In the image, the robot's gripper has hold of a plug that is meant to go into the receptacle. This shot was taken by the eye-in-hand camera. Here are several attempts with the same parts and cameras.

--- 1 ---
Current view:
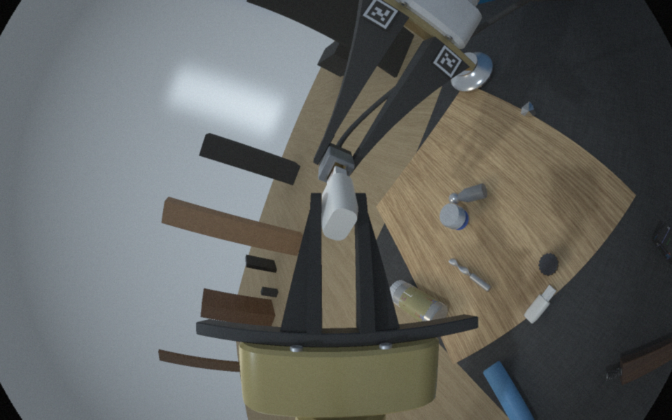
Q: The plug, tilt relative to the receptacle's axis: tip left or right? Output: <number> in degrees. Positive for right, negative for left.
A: 0
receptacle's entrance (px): [336, 172]

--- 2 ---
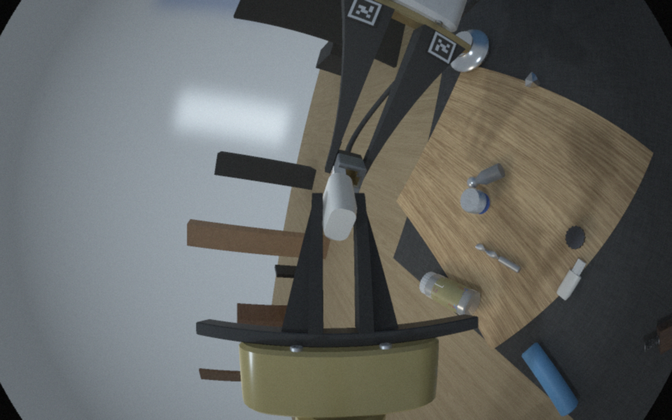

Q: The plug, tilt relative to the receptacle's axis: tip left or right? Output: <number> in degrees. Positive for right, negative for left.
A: 0

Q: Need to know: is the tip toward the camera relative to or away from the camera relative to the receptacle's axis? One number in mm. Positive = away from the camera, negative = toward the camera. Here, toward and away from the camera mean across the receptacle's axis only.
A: -4
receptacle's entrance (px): [349, 179]

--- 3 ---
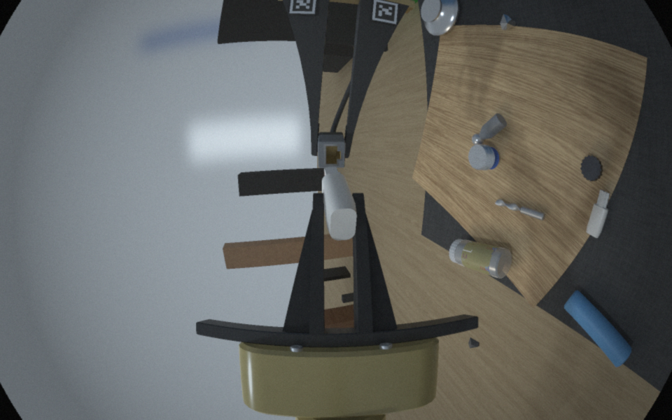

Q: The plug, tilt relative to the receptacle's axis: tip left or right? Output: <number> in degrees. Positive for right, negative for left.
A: -6

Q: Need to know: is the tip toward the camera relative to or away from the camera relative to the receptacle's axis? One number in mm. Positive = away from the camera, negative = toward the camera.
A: 7
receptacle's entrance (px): [331, 155]

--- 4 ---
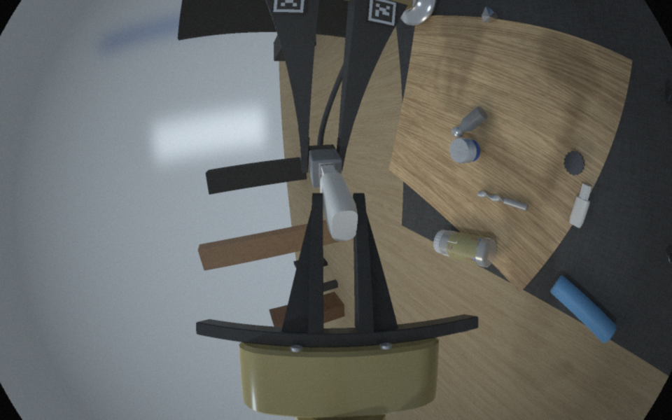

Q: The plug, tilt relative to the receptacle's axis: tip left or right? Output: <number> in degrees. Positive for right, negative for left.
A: 0

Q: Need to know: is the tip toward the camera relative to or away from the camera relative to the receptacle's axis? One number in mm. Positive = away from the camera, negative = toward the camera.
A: 0
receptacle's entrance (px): [327, 174]
